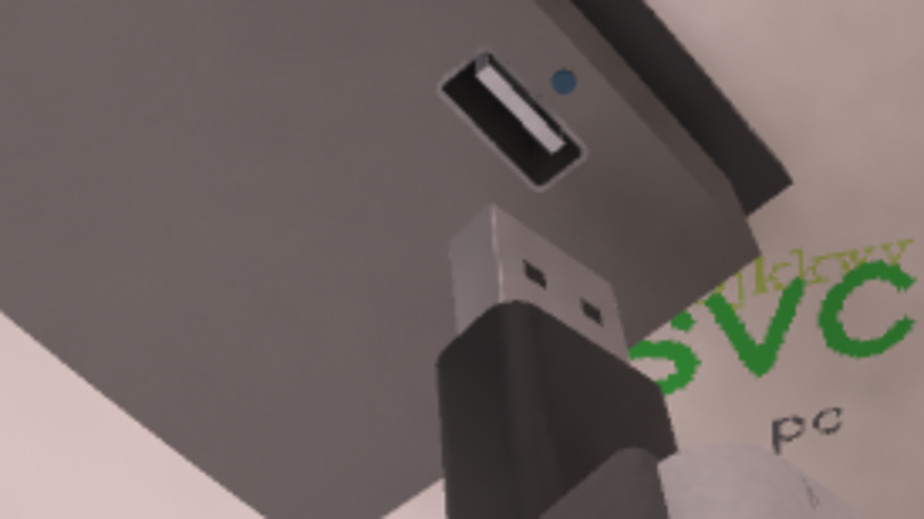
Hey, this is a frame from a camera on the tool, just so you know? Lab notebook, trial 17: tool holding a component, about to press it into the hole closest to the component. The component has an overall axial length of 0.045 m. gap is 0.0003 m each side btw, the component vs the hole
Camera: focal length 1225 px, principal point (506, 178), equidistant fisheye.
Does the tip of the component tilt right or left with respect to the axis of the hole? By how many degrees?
left, 1°
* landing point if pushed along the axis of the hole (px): (517, 158)

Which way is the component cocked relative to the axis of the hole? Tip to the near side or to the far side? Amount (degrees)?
near side, 6°
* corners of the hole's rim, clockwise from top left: (439, 87), (486, 48), (585, 153), (539, 188)
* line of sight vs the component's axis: 38°
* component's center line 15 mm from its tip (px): (557, 410)
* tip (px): (532, 262)
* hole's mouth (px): (513, 120)

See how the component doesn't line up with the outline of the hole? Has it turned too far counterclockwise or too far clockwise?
counterclockwise

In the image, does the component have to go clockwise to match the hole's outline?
Yes.

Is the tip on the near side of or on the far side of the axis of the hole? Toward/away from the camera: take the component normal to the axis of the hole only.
far side

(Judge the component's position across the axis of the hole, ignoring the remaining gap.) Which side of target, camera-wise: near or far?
Far.
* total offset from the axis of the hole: 3.5 mm
